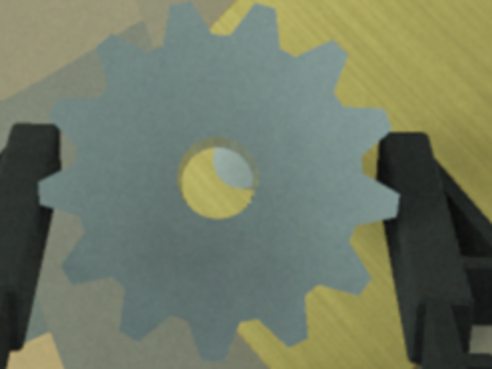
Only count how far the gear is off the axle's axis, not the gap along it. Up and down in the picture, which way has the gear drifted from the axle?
Down
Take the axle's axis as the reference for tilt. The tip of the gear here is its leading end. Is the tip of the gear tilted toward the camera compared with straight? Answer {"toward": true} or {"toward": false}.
{"toward": false}
